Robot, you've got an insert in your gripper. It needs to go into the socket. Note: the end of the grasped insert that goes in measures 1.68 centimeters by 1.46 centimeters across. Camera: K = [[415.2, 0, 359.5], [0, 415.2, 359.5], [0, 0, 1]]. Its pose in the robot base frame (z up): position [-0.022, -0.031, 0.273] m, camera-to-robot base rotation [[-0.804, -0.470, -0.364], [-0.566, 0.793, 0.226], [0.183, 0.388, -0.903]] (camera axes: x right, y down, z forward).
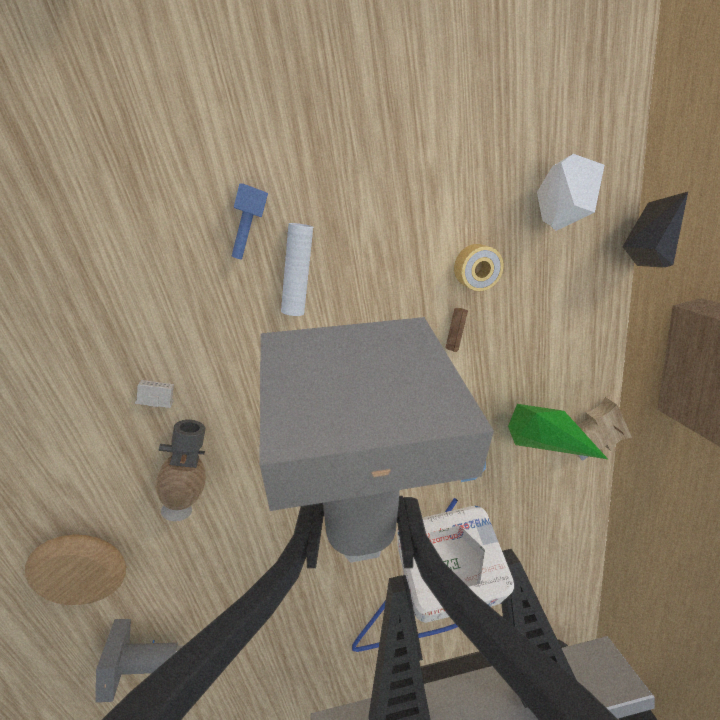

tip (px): [359, 537]
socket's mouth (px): [454, 557]
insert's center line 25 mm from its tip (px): [359, 485]
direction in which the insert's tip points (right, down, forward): [0.00, 0.80, 0.60]
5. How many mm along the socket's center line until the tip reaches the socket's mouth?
Can't tell exactly when looking along the axis: roughly 0 to 13 mm. A look from the side would settle it.
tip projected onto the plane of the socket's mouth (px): [360, 540]
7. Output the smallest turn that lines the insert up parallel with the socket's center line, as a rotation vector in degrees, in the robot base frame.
[-12, -7, 7]
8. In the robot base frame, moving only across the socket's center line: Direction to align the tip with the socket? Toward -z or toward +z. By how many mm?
10.4 mm +z
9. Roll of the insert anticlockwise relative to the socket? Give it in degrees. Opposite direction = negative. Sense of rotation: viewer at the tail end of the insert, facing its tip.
0
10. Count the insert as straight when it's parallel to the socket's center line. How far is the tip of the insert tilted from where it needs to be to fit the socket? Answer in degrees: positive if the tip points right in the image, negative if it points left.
-4°
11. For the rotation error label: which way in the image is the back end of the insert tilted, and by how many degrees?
Right, 4°
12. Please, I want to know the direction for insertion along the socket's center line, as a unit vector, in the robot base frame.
[-0.64, 0.62, -0.45]
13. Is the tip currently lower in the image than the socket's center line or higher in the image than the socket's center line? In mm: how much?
5.1 mm higher
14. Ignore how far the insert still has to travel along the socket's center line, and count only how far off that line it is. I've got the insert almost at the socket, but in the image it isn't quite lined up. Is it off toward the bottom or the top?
top
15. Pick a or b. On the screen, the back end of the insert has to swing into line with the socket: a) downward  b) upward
a
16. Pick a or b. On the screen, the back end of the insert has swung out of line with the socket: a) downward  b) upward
b
